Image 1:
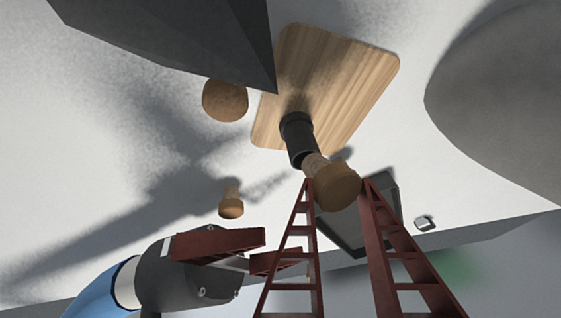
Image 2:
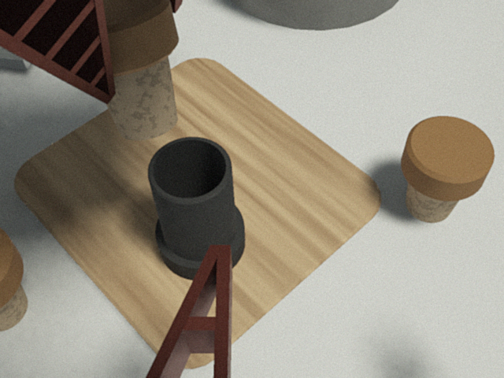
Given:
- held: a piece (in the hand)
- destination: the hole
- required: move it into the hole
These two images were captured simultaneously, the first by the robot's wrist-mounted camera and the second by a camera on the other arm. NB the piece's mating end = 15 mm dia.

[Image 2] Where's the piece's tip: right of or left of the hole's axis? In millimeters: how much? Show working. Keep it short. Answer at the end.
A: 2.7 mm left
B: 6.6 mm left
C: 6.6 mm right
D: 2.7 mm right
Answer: Tip at (148, 124), hole at (189, 168)
Gap along the axis ≈ 9.7 mm
Pushed straight in, it lands at (155, 153)
Its miss has a component of 30.4 px left
Scale that way ≈ 4.59 px/mm
Offset = 30.4 / 4.59 = 6.6 mm
Final answer: B
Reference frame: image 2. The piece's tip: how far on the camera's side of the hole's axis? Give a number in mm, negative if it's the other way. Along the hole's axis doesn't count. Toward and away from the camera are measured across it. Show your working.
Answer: Image 2: tip at (148, 124), hole at (189, 168)
Image 1: tip at (312, 163), hole at (306, 160)
Let g be the gap along the axis, d the offset away from image 2's camera, and s the offset to the right in image 2
s ≈ -6.6 mm
In image 2 it looks 10.3 mm out along the axis: 0.61 g + 0.79 d + 0.03 s = 10.3
In image 1 it looks 2.3 mm out along the axis: 0.78 g - 0.27 d + 0.56 s = 2.3
Solving: g = 9.7 mm, d = 5.8 mm
Final answer: -5.8
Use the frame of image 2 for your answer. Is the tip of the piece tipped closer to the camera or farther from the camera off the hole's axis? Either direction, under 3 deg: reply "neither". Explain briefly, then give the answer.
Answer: Tip at (148, 124)
20 mm back along its center line: (121, 33)
If it were straight, that would be at (131, 51)
The difference has a component of 25.0 px farther from the camera
At about 3.61 px/mm, that's 25.0 / 3.61 = 6.9 mm
Its back end leans asin(6.9 / 20) = 20° that way, so its tip points closer to the camera
Final answer: closer
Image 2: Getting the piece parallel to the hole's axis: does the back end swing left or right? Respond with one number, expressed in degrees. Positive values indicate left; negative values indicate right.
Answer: -4
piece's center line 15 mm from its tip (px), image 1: (328, 180)
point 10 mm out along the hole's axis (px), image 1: (310, 174)
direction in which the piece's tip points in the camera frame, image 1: [-0.35, -0.48, 0.80]
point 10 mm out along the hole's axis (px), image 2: (184, 138)
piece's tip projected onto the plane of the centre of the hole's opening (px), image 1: (307, 150)
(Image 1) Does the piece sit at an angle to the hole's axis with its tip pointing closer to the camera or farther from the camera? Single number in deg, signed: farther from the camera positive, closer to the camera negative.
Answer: 12
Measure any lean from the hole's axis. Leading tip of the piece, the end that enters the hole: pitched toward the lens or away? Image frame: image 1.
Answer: Away
